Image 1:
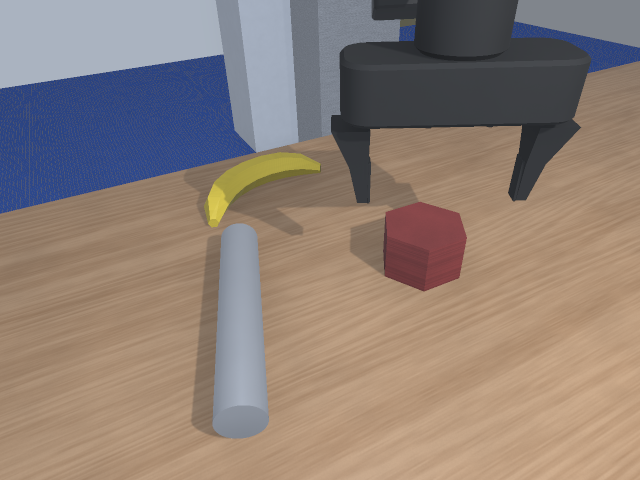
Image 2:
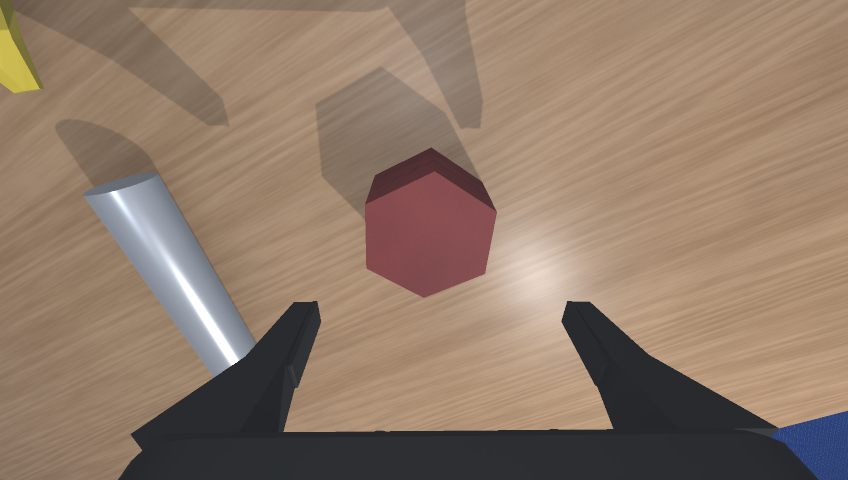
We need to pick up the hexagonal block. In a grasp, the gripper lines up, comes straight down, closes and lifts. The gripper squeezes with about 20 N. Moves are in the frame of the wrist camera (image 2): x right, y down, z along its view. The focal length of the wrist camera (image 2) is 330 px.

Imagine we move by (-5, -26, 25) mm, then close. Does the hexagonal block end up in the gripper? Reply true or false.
true

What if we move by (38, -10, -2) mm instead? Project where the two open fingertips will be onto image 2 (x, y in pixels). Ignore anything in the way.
(421, 285) and (667, 285)

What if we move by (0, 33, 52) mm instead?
(350, 351) and (522, 350)

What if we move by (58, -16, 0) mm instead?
(473, 267) and (714, 268)

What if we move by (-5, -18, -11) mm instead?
(294, 267) and (562, 267)
